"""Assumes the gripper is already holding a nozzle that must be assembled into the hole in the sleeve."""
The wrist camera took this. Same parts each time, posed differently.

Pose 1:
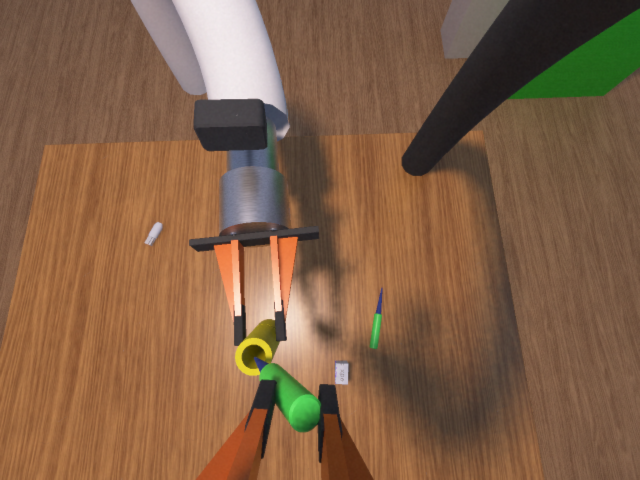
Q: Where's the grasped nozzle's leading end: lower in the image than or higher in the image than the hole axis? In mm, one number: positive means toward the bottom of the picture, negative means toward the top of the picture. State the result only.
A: 0
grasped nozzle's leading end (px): [255, 358]

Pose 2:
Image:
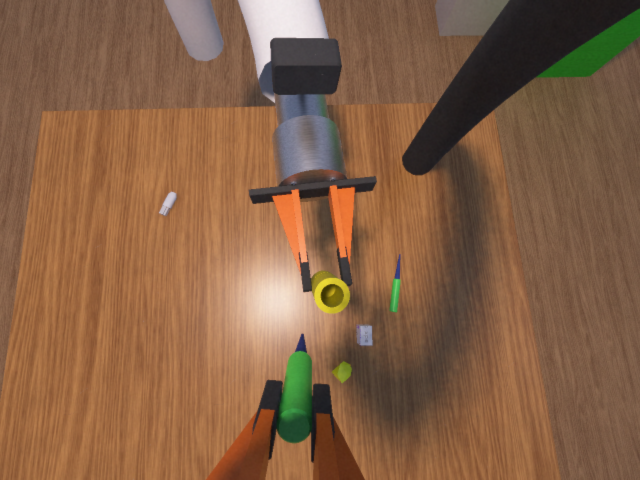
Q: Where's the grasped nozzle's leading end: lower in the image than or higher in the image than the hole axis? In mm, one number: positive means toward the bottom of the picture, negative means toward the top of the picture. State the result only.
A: 27
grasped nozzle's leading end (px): [302, 334]

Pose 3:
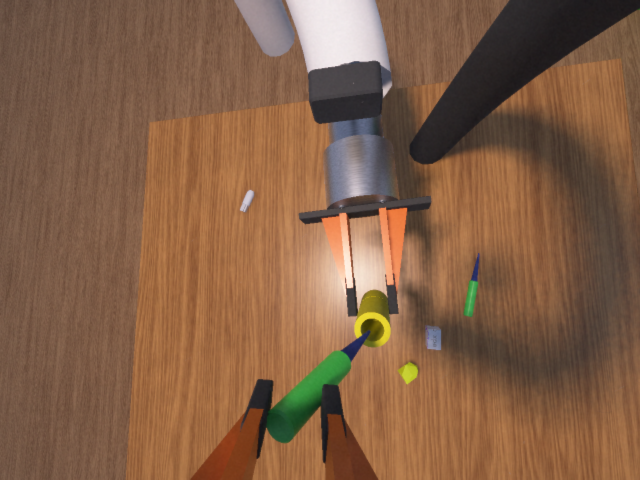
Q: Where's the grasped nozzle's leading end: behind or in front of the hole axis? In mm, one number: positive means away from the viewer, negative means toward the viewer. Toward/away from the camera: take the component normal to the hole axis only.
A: -3
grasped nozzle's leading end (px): [369, 331]

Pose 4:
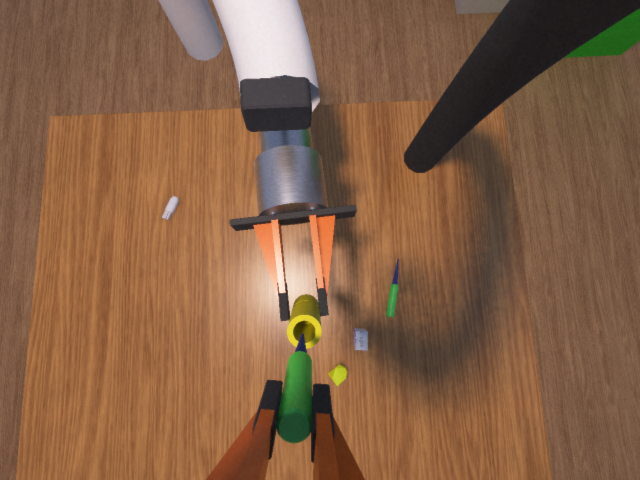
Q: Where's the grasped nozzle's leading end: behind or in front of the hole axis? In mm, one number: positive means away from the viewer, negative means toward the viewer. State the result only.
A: -1
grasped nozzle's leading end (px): [302, 334]

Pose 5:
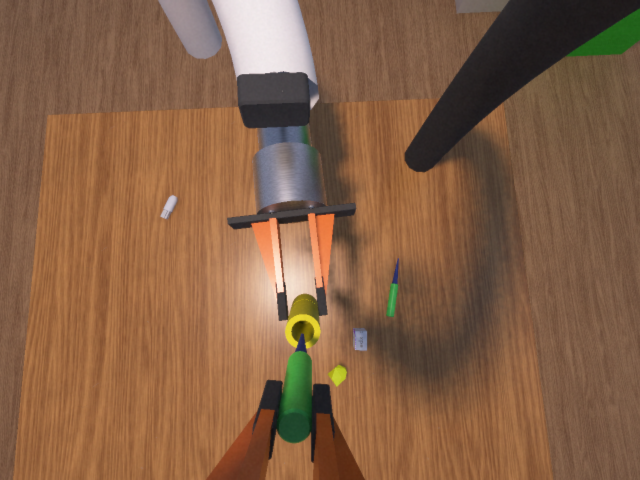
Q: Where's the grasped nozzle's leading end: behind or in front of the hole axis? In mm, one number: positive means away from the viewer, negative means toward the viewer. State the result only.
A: 0
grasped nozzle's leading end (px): [302, 334]

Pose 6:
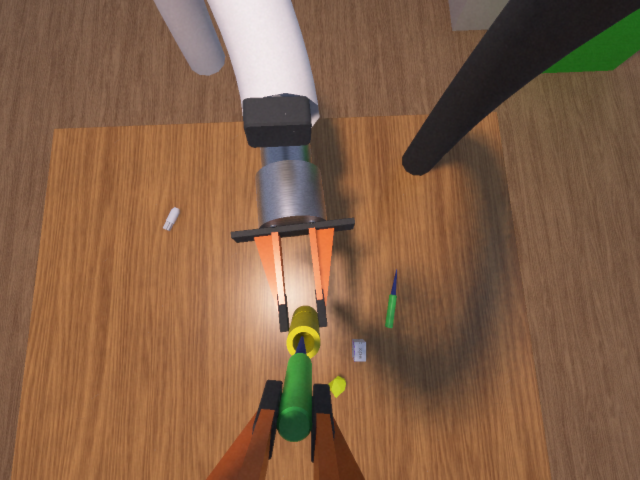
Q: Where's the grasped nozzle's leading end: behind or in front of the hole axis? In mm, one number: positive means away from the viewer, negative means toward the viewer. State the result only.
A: -8
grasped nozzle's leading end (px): [302, 337]

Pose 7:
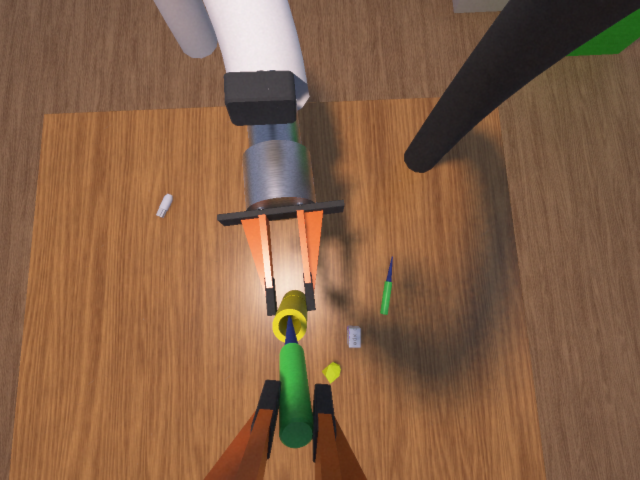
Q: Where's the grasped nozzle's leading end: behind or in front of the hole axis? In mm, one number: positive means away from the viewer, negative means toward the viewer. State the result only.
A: -9
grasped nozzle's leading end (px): [289, 317]

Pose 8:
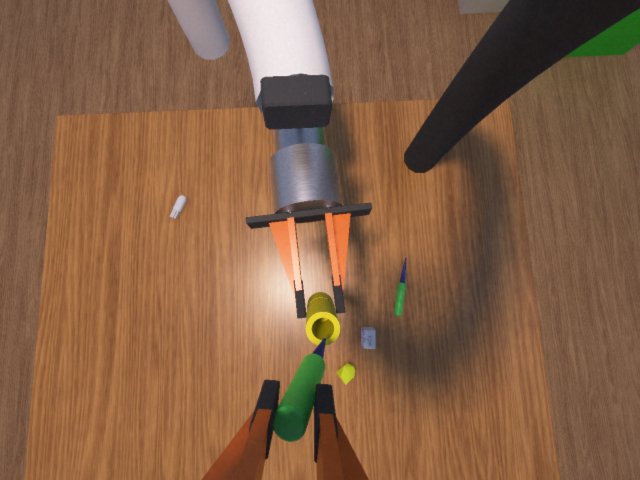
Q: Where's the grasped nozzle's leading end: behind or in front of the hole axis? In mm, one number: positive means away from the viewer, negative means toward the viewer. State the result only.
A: 4
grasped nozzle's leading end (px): [324, 339]
